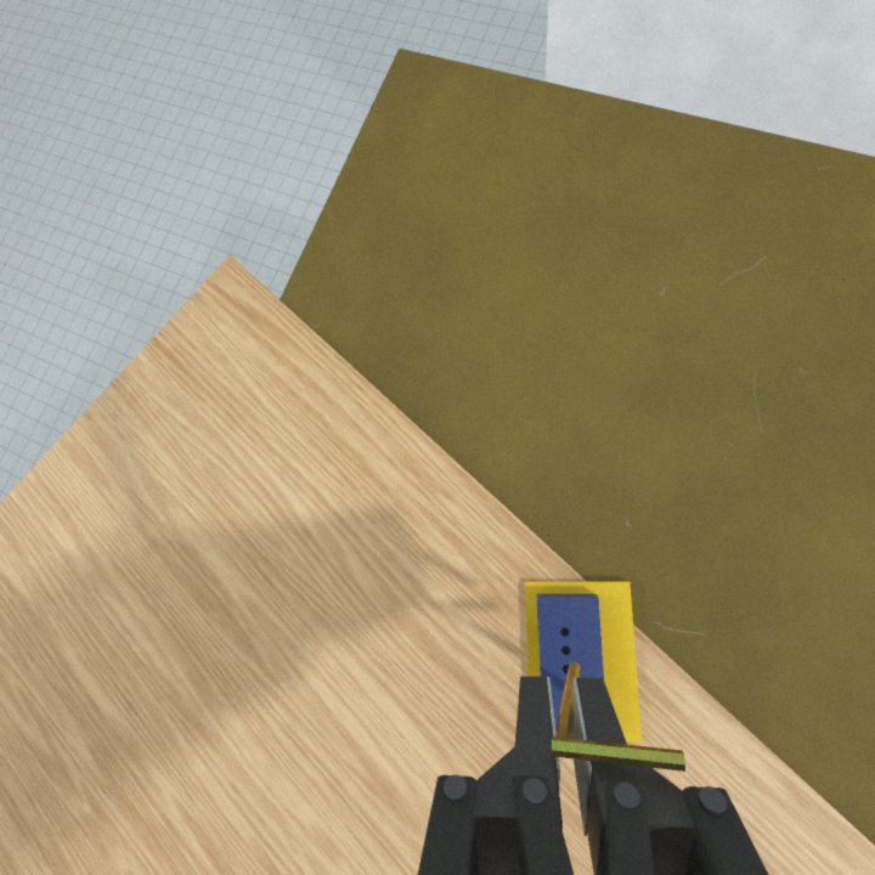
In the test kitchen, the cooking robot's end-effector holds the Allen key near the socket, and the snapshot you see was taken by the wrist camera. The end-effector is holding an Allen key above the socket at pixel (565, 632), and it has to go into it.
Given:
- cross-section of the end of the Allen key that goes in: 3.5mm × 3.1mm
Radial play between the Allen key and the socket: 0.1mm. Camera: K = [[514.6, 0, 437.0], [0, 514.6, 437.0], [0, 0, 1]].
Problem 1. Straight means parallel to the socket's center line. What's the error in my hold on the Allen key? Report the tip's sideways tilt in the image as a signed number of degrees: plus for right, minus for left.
7°
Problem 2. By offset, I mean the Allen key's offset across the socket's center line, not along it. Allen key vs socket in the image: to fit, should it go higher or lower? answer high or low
high
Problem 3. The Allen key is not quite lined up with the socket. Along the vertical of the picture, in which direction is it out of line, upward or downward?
Downward
